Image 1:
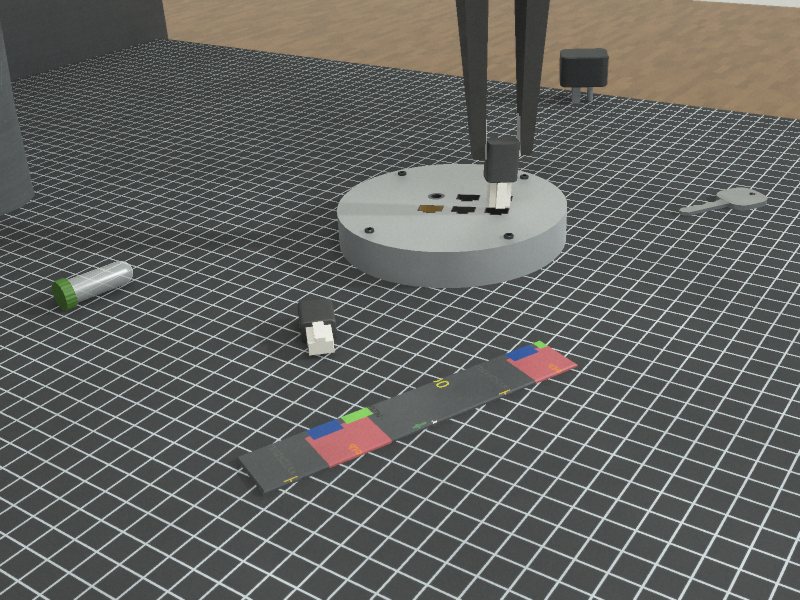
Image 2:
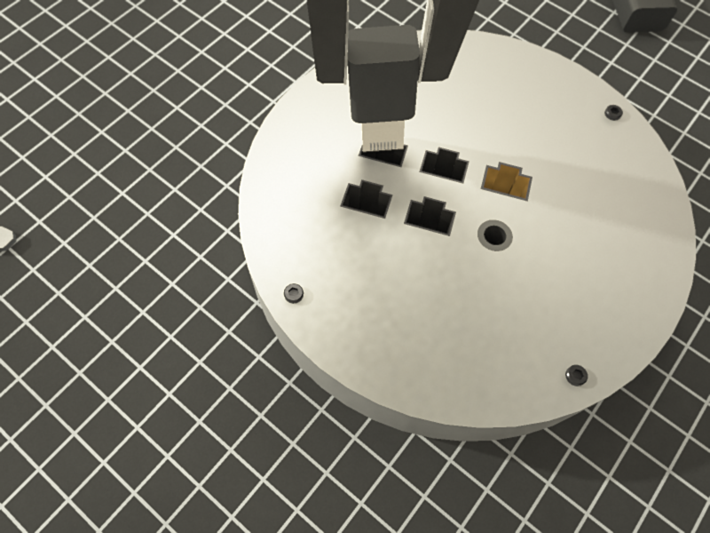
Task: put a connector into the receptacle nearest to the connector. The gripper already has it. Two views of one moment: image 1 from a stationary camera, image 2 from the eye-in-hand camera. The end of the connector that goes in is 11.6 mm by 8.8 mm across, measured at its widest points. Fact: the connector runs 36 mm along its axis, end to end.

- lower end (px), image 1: [498, 204]
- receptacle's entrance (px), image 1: [496, 210]
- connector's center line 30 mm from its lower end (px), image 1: [502, 152]
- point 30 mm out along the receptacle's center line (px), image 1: [496, 158]
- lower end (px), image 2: [382, 141]
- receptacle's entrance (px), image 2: [383, 150]
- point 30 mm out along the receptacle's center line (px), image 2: [392, 78]
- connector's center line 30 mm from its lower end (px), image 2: [382, 64]
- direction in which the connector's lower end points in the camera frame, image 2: [0.04, 0.44, 0.90]
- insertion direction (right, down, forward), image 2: [-0.03, 0.42, 0.91]
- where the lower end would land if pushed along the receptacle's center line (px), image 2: [381, 148]
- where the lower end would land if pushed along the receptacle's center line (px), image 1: [498, 211]
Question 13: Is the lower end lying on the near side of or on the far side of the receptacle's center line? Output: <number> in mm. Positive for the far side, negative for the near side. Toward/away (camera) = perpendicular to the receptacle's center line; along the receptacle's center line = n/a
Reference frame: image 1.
-0.6
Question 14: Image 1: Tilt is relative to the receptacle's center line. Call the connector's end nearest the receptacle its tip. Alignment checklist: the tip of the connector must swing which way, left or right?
right
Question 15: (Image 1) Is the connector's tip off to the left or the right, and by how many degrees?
The left, 4°
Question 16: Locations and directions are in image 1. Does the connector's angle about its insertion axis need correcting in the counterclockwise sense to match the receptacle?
No.
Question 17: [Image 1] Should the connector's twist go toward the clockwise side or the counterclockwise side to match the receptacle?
clockwise
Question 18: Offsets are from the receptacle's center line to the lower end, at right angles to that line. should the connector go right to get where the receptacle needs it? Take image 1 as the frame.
no
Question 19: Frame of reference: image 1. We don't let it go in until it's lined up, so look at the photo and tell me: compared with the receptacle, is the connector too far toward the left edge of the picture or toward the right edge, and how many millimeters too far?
Toward the right edge, 0.7 mm
